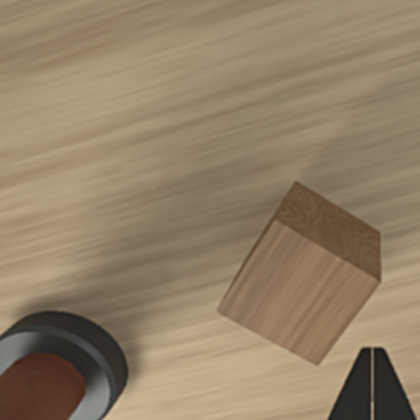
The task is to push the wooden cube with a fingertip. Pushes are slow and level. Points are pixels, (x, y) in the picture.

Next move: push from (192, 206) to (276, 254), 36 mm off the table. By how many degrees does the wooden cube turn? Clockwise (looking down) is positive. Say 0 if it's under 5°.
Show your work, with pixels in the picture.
In the picture, it goes mostly right.
The center of mass is at (306, 267).
The push's line passes through the center of mass.
Pushing right, through the center of mass, slides it with almost no turn.
Answer: 0
